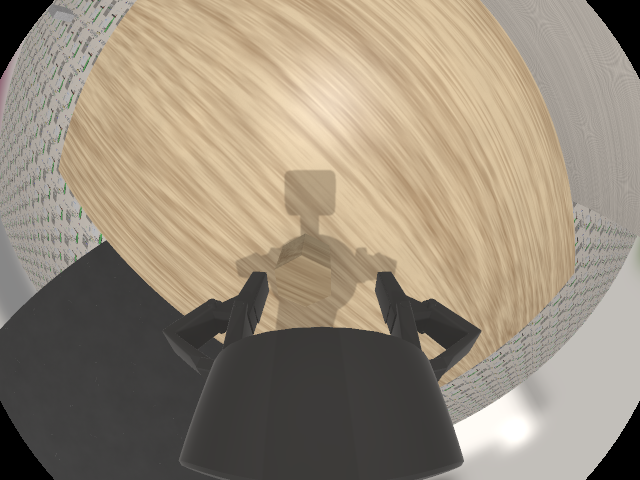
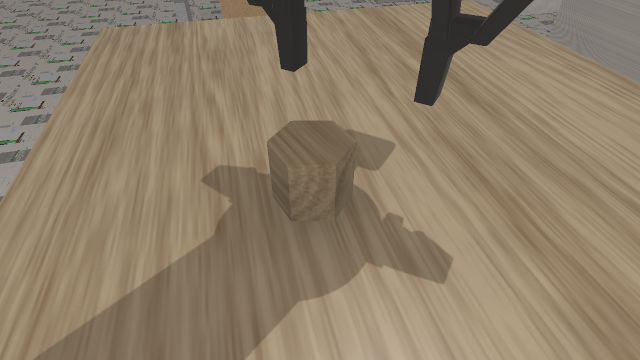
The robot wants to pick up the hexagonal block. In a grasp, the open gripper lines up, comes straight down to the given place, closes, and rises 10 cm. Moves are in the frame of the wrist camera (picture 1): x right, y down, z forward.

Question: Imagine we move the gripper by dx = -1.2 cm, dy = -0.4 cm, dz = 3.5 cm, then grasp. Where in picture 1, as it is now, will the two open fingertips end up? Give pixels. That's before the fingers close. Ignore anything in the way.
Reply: (263, 267) and (350, 267)

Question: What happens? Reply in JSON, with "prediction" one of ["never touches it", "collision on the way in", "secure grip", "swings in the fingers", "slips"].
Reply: {"prediction": "secure grip"}
